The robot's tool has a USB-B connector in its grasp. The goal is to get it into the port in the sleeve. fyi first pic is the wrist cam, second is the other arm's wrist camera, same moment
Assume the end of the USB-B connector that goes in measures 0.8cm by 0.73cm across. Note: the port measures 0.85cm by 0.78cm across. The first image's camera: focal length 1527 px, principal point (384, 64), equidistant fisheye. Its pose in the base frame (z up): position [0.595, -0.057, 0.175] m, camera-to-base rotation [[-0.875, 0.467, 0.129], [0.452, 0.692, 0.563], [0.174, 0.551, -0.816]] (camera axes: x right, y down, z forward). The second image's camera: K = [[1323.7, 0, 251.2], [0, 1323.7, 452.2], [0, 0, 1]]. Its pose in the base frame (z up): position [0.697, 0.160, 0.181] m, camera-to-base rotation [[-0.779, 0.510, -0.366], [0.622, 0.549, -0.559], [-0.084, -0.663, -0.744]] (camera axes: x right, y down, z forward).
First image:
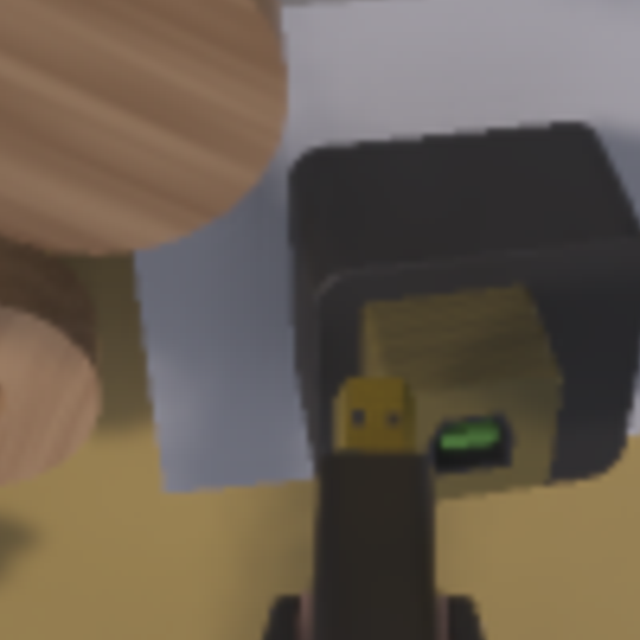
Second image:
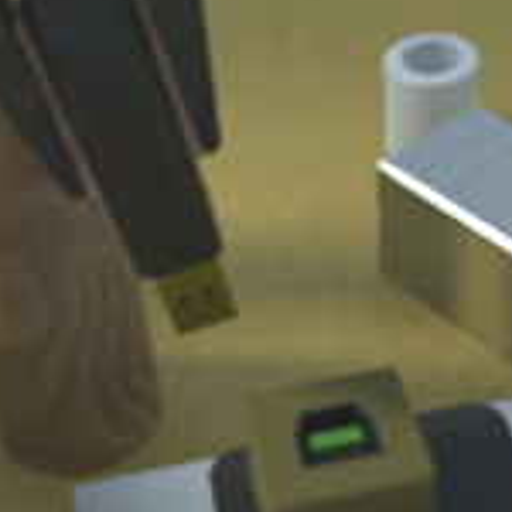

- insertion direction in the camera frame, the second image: [0.08, 0.66, 0.74]
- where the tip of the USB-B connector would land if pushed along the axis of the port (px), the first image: (363, 347)
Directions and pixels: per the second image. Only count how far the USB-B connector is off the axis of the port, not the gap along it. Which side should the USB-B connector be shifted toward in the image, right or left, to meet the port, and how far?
Right, 14.6 mm
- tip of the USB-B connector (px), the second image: (204, 309)
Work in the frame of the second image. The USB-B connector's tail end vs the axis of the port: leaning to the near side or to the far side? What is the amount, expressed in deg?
near side, 1 degree
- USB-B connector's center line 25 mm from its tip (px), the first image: (374, 598)
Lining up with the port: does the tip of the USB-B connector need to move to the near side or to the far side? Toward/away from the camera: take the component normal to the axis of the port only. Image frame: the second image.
near side
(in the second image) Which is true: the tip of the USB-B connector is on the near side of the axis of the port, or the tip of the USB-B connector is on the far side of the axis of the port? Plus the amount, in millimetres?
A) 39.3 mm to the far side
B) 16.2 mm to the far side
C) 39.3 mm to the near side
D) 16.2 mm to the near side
B
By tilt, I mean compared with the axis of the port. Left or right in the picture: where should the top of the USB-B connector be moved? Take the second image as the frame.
Right
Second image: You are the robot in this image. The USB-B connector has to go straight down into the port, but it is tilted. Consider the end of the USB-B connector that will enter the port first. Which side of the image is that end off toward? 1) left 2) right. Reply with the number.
2
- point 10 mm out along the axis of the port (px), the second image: (332, 375)
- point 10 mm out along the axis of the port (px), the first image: (490, 510)
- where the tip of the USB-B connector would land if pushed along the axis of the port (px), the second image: (211, 354)
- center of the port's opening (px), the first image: (470, 444)
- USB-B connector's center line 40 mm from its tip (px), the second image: (96, 41)
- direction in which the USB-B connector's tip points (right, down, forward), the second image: [0.26, 0.62, 0.74]
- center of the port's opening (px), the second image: (335, 433)
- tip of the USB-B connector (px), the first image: (375, 401)
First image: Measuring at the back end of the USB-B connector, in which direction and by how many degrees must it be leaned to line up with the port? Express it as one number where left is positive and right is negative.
-10°
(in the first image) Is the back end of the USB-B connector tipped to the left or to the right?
left
